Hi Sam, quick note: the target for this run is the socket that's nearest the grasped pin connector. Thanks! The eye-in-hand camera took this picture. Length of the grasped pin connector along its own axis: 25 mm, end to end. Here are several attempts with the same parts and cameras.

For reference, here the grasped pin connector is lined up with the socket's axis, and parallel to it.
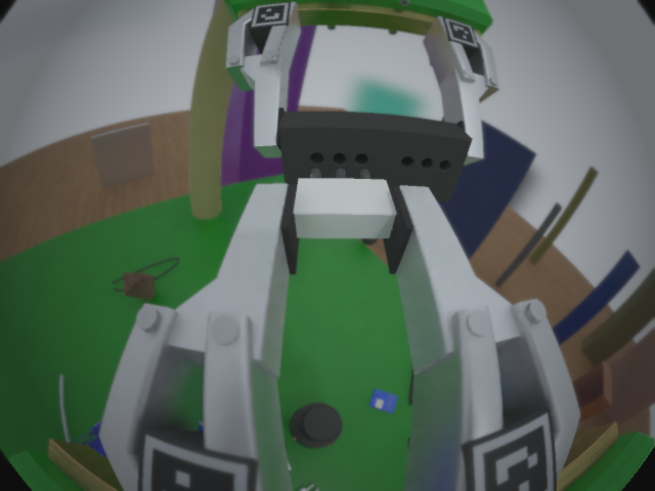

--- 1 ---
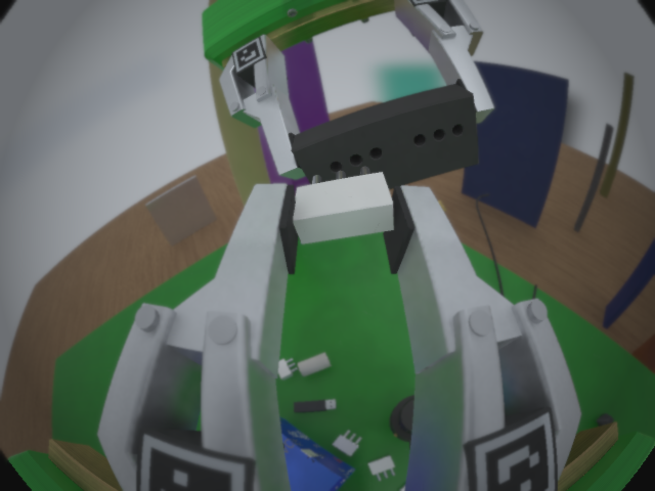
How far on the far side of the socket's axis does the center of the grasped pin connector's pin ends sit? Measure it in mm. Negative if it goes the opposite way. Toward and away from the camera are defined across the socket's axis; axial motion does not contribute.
-2.2

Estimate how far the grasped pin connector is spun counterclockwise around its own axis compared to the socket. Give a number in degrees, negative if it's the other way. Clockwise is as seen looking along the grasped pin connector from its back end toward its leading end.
-10.2

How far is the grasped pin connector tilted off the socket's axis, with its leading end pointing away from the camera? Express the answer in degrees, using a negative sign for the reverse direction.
+2.4

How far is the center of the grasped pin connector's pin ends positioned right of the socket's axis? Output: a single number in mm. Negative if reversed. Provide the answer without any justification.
-6.0
